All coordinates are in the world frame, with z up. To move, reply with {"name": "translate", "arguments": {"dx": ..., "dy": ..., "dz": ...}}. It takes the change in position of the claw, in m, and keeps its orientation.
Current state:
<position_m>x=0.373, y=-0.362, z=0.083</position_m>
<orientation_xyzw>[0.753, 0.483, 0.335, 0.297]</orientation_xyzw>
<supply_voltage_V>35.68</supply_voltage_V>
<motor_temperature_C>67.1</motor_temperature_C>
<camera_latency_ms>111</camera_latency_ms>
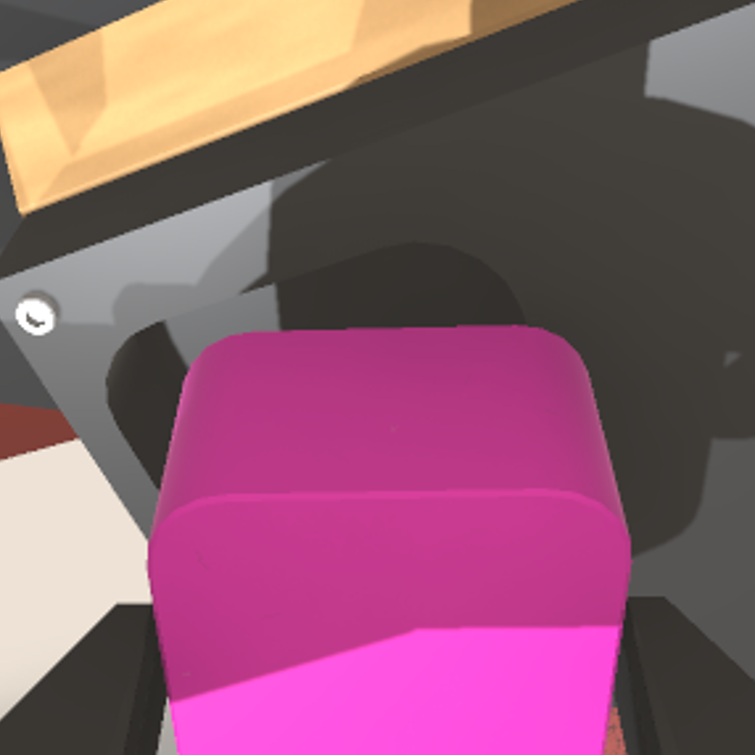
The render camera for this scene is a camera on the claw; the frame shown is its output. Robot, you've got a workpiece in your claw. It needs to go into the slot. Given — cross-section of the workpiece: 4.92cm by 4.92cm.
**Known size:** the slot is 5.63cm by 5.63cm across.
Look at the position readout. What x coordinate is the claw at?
0.373
